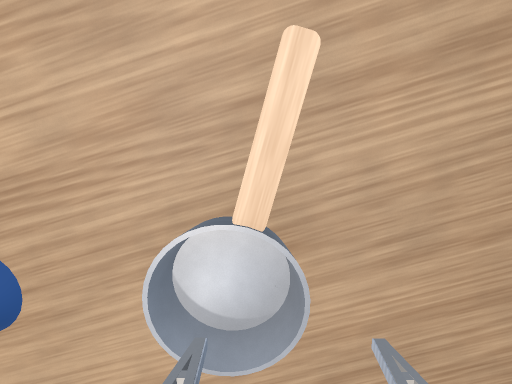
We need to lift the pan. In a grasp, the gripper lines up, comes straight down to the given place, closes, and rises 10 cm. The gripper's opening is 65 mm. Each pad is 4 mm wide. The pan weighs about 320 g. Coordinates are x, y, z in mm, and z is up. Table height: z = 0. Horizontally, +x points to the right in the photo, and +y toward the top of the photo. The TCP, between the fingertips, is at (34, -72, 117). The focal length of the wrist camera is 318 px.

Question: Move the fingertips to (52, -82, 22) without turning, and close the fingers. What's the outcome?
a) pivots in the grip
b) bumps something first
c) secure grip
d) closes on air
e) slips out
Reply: a
